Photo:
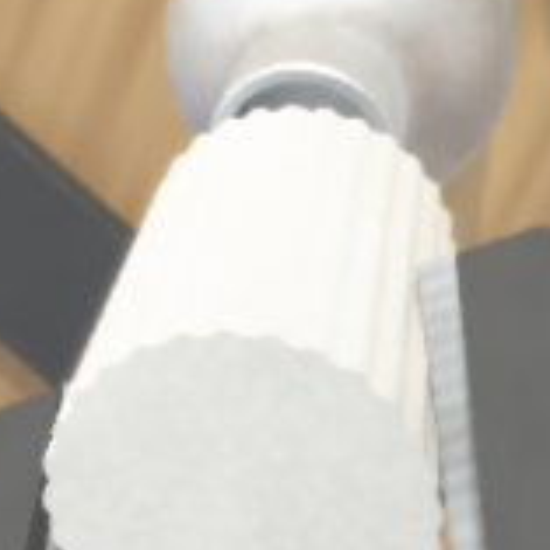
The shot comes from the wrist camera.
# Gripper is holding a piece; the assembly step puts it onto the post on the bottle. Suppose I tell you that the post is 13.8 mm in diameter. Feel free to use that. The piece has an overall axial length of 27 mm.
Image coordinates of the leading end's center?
(300, 247)
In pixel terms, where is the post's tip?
(301, 154)
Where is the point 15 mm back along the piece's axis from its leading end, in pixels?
(270, 375)
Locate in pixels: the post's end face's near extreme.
(328, 69)
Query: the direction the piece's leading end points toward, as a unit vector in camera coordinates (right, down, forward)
[0.15, -0.32, 0.93]
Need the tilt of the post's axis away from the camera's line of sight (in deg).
25
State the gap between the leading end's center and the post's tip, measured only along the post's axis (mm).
13.6
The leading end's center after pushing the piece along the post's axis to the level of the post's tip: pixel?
(326, 162)
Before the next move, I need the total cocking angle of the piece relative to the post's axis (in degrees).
2
